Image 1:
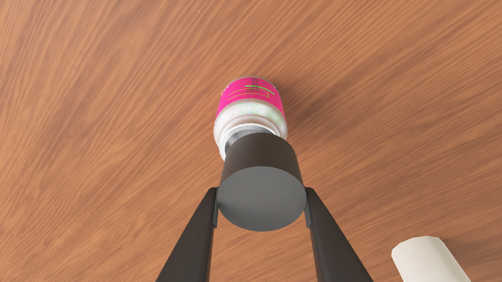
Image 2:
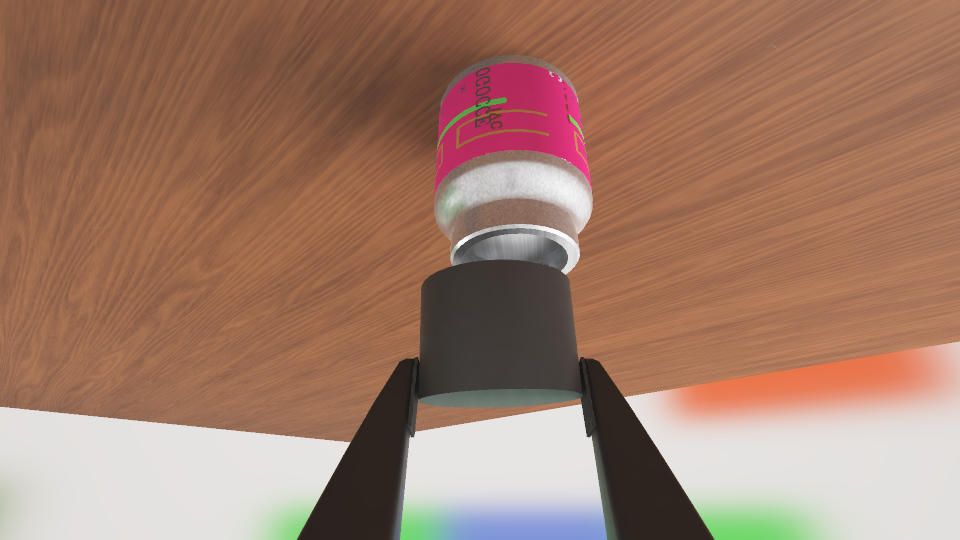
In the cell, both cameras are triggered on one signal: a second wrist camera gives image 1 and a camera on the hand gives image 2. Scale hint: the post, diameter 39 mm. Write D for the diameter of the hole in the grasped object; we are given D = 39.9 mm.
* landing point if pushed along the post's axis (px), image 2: (494, 258)
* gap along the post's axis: 9.9 mm
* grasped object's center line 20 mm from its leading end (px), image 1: (261, 186)
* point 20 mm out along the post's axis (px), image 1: (250, 173)
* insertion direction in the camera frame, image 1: [0.00, -0.59, 0.81]
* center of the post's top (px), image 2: (514, 262)
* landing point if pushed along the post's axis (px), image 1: (260, 153)
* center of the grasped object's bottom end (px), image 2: (495, 288)
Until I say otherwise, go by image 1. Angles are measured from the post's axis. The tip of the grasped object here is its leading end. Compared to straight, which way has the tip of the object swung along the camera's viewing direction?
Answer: Away from the camera
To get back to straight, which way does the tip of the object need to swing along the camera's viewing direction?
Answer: Toward the camera
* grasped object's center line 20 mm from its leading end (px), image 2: (498, 358)
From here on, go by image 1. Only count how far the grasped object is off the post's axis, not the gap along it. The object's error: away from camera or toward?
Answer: Away from the camera.
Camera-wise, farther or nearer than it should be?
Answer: Farther
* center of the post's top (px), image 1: (250, 150)
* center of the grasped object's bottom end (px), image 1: (260, 163)
